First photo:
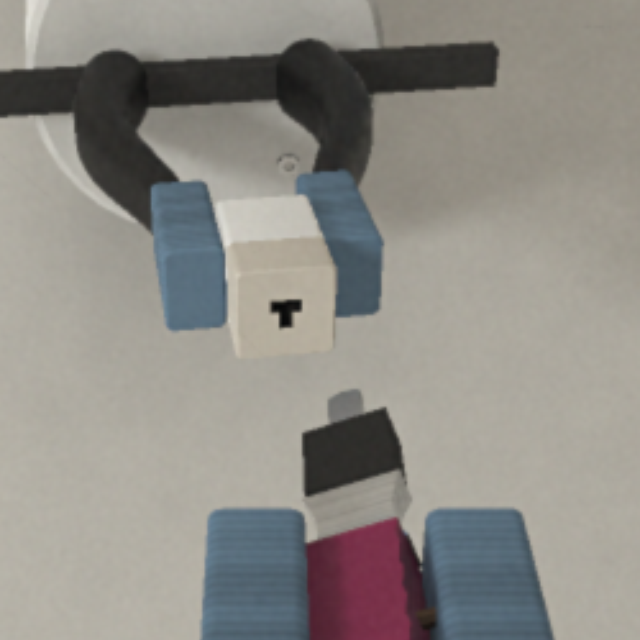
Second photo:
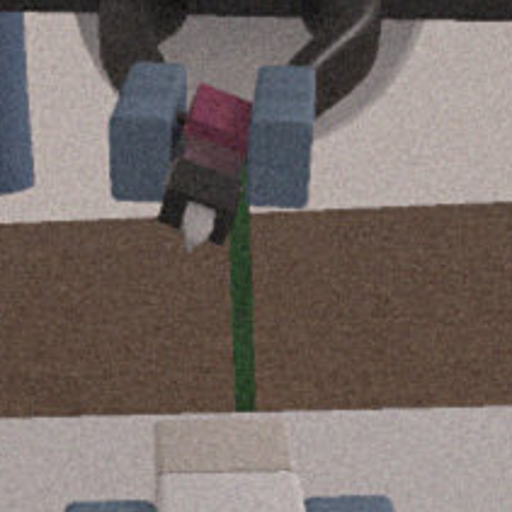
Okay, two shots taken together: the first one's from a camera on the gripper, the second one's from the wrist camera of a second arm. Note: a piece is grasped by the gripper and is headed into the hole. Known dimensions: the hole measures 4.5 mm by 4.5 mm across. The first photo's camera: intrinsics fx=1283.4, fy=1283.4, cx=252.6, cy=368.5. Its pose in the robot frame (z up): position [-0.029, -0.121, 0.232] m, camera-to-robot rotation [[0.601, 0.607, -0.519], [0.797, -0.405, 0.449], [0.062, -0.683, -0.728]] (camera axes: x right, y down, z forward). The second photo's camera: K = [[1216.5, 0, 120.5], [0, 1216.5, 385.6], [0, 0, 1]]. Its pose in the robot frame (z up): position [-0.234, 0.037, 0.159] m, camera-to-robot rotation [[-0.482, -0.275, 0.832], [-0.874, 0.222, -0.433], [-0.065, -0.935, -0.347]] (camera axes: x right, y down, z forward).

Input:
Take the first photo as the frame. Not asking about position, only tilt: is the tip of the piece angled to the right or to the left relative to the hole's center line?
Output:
right
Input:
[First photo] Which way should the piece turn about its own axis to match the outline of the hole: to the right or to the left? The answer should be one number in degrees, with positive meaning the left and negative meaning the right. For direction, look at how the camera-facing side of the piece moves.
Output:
-21
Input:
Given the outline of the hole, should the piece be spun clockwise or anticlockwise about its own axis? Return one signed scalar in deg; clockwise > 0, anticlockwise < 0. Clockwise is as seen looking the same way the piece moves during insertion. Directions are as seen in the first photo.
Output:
21
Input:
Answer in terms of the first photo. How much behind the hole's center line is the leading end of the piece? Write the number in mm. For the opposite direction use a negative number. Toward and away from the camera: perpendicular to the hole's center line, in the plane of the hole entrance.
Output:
-8.8
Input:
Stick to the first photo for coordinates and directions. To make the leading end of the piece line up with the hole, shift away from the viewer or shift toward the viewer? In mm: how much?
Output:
8.8 mm away
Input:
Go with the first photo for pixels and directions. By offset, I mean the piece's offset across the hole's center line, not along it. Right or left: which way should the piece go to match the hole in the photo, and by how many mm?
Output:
Left, 4.2 mm
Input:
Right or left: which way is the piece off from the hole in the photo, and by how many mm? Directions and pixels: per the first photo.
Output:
Right, 4.2 mm
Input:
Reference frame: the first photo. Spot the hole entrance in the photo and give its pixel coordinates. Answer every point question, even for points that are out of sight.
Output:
[286, 314]
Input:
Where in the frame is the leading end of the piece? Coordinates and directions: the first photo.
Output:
[347, 396]
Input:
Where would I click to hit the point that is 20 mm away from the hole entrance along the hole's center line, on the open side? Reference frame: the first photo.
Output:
[310, 390]
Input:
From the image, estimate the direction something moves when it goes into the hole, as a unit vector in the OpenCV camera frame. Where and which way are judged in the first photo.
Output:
[-0.14, -0.54, 0.83]
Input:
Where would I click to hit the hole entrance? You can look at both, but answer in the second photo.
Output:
[219, 469]
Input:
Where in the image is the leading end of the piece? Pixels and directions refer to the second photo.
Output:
[190, 245]
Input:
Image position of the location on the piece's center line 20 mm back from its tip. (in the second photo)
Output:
[204, 182]
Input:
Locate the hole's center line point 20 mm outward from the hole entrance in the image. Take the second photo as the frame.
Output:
[208, 371]
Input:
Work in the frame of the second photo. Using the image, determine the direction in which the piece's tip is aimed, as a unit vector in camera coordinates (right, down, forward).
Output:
[-0.15, 0.56, -0.82]
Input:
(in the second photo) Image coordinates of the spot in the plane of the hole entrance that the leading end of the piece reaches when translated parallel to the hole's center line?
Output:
[206, 400]
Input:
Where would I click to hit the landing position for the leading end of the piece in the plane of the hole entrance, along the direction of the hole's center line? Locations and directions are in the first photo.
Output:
[297, 254]
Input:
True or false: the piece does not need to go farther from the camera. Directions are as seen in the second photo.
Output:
False
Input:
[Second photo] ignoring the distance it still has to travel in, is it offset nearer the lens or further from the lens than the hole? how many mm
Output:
nearer the lens, 9.8 mm
